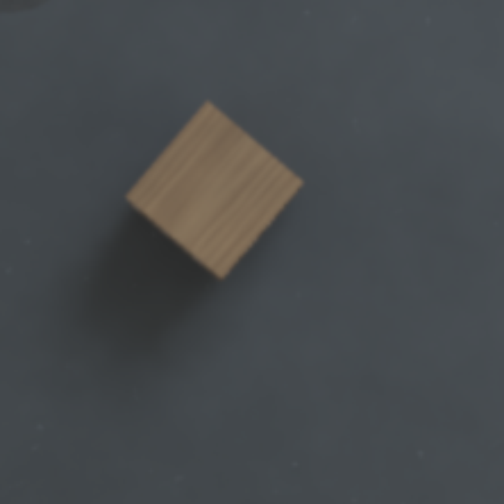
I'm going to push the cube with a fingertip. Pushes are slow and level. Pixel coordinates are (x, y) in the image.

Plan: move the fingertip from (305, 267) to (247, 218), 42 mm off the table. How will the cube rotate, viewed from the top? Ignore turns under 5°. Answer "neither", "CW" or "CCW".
neither
